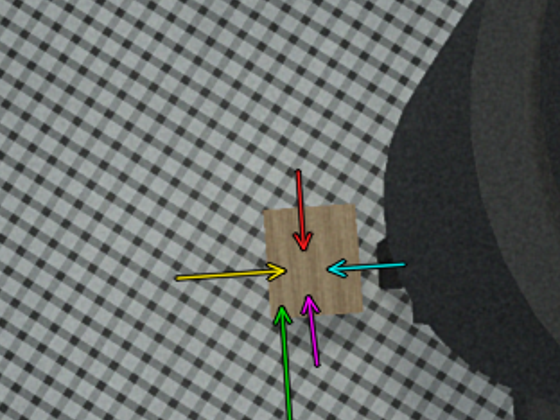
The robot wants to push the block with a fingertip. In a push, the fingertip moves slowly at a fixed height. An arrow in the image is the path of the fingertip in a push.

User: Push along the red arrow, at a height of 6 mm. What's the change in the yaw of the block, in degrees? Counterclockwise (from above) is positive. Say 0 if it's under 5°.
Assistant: 0
